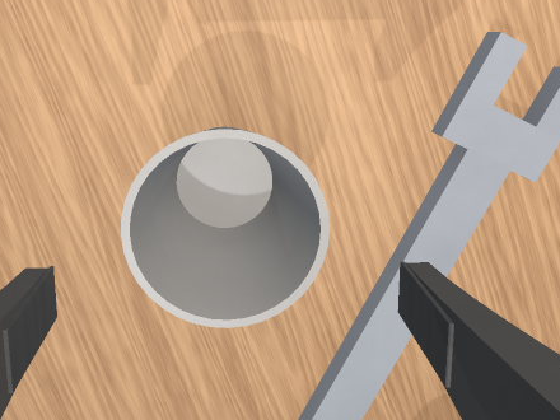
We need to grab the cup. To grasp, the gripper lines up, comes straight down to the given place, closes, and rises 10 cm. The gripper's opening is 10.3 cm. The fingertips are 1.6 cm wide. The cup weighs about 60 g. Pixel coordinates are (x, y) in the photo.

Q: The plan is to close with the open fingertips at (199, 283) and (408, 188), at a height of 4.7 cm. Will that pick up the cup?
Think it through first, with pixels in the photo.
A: Way in: a finger hits the cup at (194, 318).
Answer: No
